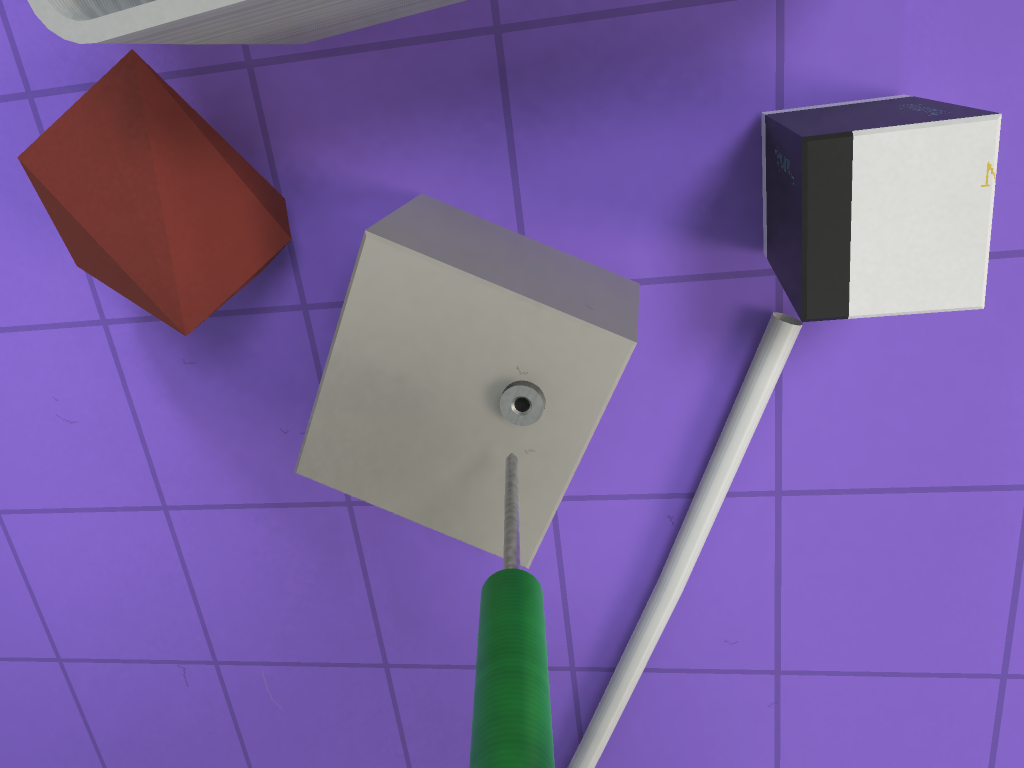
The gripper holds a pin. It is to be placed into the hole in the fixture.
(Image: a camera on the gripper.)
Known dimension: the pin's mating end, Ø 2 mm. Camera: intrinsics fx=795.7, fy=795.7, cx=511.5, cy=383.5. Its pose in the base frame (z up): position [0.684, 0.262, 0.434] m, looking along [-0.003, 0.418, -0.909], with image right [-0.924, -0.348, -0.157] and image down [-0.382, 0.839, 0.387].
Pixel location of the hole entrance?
[521, 405]

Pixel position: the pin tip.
[512, 453]

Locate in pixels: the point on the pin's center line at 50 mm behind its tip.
[512, 651]

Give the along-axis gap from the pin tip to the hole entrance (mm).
10.6 mm

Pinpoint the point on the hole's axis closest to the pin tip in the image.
[511, 434]

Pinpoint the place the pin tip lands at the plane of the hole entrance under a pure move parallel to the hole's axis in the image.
[521, 424]

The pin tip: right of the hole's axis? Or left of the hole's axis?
Right

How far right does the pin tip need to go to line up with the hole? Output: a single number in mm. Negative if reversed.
-1.0

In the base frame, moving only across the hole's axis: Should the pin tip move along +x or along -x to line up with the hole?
+x

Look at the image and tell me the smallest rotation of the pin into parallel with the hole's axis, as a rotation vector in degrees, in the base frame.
[-9, 6, 0]

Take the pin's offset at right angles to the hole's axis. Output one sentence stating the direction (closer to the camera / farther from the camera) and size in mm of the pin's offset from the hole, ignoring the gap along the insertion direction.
The pin is 3.2 mm farther from the camera.

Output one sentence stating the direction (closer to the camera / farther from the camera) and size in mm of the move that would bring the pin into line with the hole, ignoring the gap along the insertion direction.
Move it 3.2 mm closer to the camera.

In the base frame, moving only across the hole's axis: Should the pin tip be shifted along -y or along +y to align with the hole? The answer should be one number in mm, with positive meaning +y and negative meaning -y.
-3.1

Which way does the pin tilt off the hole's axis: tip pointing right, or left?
Left

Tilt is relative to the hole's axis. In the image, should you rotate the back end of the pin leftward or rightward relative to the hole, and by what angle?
Leftward, 6.9°

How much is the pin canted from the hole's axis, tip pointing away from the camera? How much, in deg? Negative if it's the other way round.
8.2
